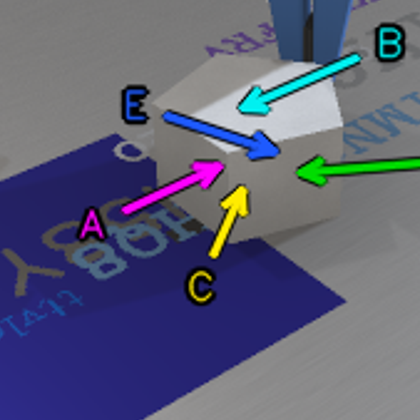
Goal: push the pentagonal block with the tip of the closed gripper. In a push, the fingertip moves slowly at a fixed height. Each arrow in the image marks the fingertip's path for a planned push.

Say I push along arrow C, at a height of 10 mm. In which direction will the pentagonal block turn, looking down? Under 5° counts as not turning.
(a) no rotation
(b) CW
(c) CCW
a

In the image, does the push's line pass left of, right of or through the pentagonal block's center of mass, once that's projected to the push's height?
Through it

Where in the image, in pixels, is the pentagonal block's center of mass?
(254, 143)

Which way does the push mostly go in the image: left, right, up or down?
up
